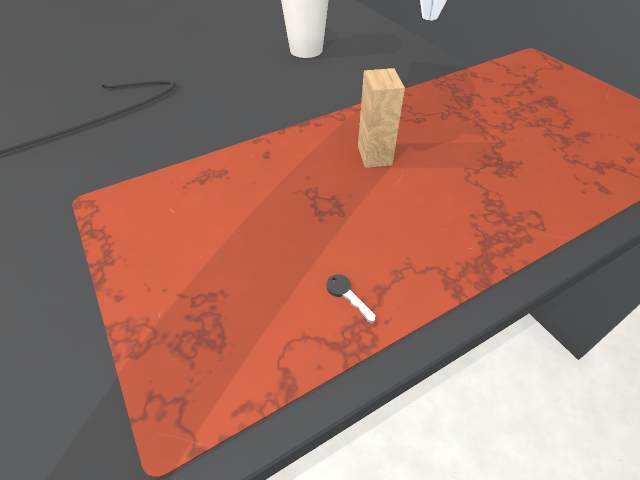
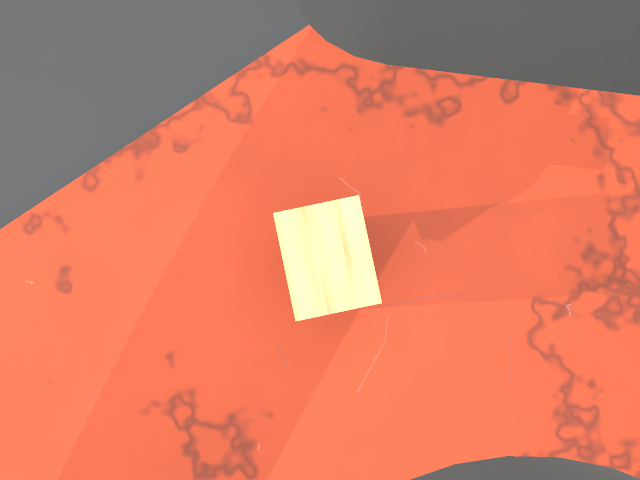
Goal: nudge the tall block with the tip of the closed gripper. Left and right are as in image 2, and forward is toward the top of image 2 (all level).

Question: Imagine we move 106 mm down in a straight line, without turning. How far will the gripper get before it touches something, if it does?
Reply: All the way
